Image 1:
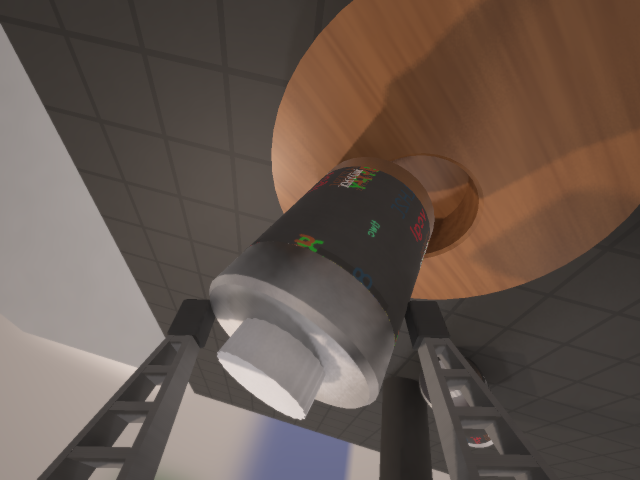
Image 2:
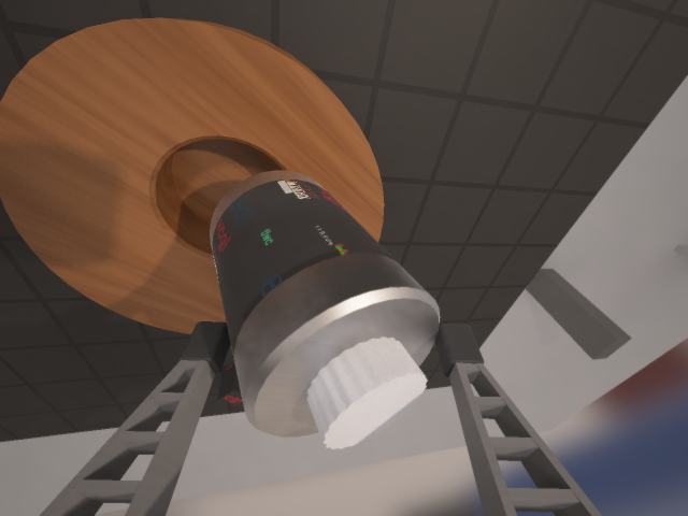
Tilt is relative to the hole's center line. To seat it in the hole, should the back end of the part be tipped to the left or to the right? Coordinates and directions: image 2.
left
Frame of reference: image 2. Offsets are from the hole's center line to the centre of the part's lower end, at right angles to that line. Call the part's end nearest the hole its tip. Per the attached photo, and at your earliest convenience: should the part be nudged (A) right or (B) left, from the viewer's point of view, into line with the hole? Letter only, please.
B
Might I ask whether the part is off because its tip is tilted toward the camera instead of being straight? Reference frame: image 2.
No
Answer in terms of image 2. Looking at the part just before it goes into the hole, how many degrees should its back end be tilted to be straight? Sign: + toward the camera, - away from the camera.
-5.1°
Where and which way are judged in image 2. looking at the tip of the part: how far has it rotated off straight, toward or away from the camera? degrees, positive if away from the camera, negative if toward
+5.1°
